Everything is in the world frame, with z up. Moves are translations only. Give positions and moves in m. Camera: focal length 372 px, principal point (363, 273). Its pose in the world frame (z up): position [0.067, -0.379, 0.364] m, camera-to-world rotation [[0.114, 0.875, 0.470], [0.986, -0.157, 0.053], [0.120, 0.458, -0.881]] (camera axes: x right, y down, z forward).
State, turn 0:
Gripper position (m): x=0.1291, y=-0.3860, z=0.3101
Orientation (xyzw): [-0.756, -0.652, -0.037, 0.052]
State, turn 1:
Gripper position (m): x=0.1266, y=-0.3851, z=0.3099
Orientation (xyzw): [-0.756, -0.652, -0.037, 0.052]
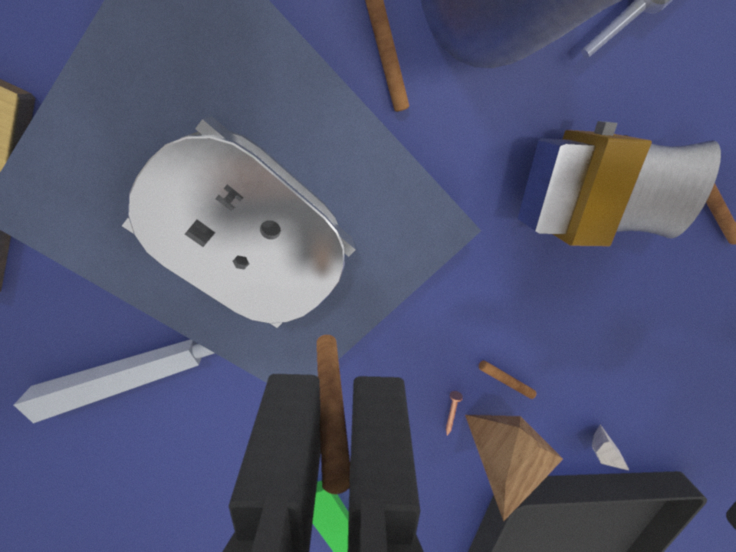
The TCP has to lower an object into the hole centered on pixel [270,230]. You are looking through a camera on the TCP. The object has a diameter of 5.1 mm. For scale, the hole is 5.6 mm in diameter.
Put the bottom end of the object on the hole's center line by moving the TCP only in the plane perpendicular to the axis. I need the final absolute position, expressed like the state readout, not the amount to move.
x=0.1014, y=-0.3958, z=0.3099
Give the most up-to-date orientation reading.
[-0.756, -0.652, -0.037, 0.052]
